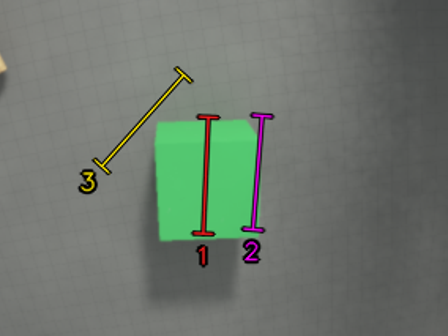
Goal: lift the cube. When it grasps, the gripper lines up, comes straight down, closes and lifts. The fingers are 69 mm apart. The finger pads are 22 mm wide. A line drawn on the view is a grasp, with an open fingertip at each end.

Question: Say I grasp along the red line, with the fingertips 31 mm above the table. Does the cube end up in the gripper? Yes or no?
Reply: Yes
